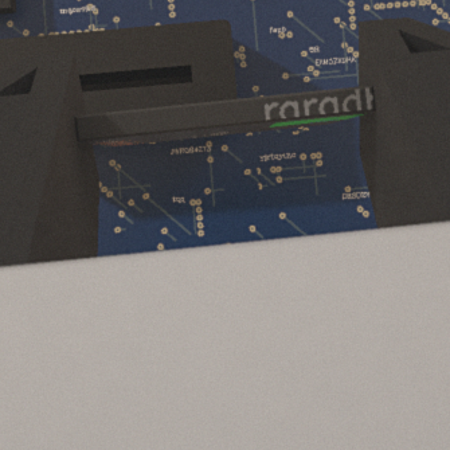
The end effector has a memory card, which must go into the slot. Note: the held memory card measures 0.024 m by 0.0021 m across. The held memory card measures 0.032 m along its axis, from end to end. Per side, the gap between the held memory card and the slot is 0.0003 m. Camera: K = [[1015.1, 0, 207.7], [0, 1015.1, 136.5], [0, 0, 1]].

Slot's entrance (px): [112, 80]
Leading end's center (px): [219, 126]
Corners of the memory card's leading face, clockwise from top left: [111, 127], [326, 105], [328, 124], [113, 146]
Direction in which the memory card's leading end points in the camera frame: [0.00, 0.02, 1.00]
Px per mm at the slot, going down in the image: 6.5
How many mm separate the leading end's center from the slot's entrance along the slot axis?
Hard to tell from nearly end-on: roughly 33 to 50 mm. A side view would settle it.
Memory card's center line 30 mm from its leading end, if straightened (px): [214, 98]
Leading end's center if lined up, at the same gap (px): [67, 35]
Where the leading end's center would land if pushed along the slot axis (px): [223, 147]
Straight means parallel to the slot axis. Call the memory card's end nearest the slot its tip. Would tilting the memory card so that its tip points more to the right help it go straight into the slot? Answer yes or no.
yes
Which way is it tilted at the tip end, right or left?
left
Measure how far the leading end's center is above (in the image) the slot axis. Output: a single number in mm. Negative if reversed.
-10.2
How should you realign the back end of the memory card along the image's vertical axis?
Tilt it up
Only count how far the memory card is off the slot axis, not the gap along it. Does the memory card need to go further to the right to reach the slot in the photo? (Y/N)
N
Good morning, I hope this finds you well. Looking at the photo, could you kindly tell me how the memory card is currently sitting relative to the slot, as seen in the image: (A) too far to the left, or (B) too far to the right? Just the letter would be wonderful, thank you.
B
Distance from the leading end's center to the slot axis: 19.9 mm
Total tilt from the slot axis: 3°
